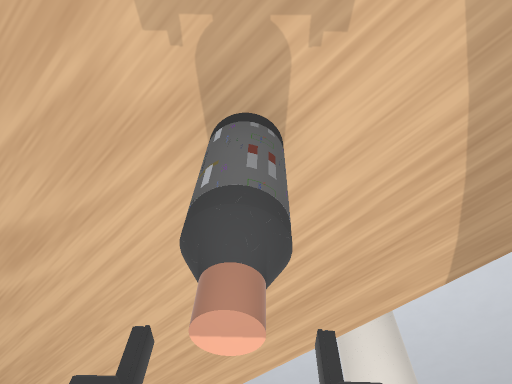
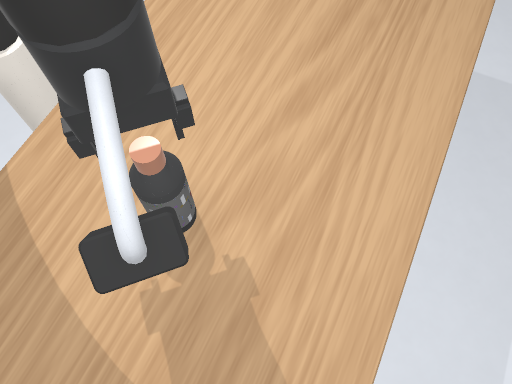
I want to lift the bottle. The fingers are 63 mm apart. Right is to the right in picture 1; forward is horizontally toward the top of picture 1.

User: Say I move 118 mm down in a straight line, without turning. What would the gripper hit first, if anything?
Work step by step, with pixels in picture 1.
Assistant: Path of the gripper's tip: [233, 334] to [247, 174]
Height above the table: 141 mm to 24 mm
After 45 mm, the body of the gripper hits the bottle at [266, 334].
Answer: The bottle
